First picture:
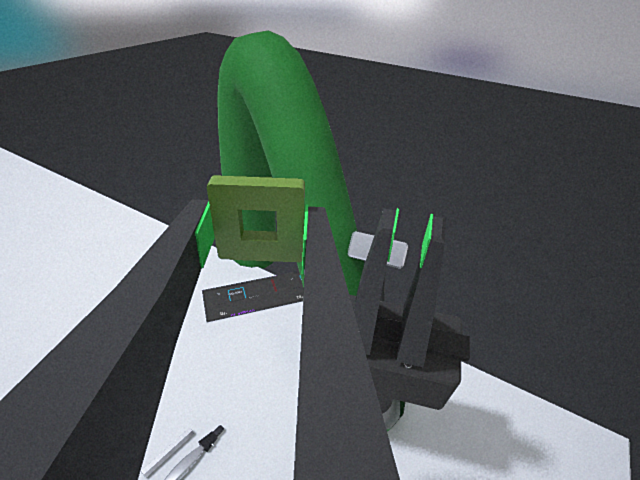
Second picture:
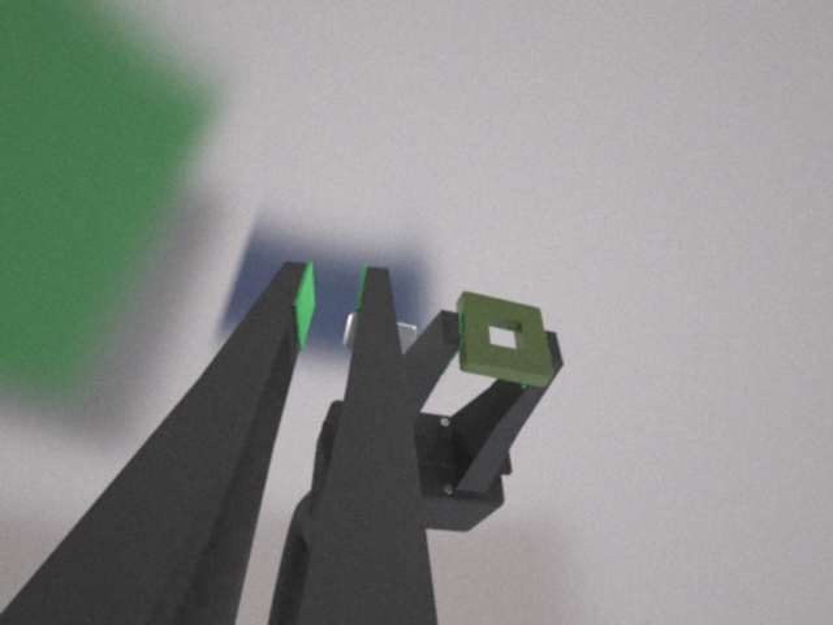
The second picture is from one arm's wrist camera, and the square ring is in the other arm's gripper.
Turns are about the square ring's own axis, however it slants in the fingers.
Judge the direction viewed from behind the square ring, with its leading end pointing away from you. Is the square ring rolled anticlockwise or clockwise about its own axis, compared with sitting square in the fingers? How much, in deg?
anticlockwise, 2°
